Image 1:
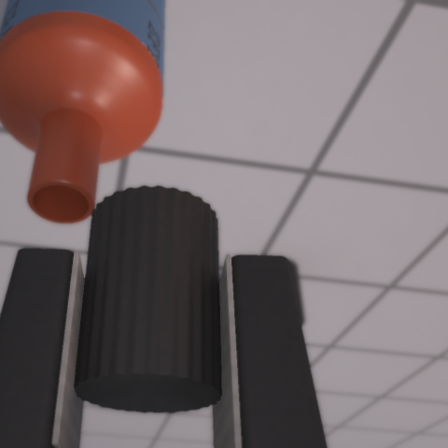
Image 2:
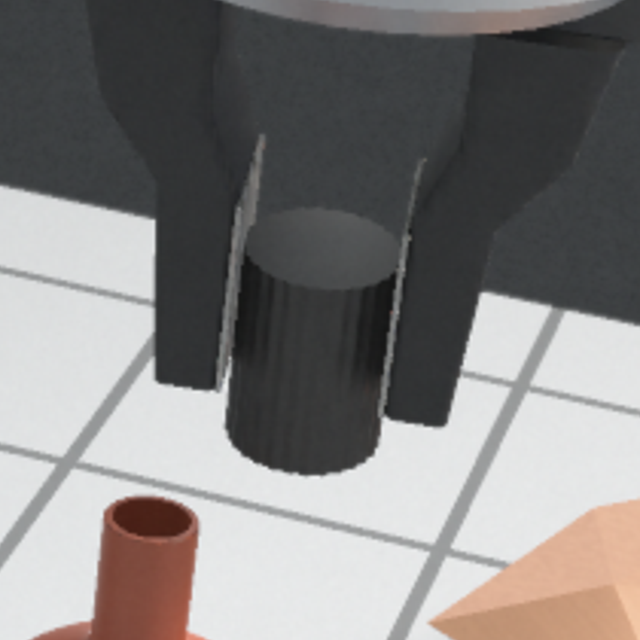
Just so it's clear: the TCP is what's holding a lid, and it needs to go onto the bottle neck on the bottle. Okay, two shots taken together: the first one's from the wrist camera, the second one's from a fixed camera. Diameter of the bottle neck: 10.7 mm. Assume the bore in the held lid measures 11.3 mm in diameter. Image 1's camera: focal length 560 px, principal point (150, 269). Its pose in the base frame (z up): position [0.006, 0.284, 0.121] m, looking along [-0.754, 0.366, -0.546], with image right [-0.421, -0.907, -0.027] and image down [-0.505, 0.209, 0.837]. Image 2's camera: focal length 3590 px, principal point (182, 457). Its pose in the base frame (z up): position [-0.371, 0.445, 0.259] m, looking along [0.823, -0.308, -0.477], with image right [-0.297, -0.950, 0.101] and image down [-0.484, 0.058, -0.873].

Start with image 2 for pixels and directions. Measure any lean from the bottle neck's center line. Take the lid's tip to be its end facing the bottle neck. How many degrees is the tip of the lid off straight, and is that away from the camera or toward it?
5°, away from the camera

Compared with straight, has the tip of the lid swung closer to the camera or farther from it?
farther

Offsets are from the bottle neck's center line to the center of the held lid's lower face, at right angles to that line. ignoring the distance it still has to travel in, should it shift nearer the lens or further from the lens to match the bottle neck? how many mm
nearer the lens, 7 mm

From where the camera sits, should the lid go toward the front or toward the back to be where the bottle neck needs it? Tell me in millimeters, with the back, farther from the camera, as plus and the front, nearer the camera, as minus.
-7 mm

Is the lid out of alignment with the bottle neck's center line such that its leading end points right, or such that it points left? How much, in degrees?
right, 1°

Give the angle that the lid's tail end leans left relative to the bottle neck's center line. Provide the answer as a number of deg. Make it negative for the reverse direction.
+1
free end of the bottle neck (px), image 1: (60, 204)
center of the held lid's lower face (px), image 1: (154, 223)
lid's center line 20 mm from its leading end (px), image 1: (148, 366)
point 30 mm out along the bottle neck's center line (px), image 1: (34, 387)
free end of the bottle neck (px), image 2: (151, 518)
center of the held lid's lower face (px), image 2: (302, 432)
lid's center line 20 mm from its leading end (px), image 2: (319, 276)
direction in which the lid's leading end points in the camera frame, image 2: [-0.08, 0.83, 0.56]
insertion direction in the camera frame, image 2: [-0.10, 0.87, 0.48]
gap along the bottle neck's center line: 9 mm
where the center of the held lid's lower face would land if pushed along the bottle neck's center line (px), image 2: (292, 505)
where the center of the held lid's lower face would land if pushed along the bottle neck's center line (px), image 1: (156, 172)

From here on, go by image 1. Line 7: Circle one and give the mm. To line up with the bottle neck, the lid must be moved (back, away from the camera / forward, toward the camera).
Back, away from the camera, 9 mm

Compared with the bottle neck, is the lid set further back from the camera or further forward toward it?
Further forward
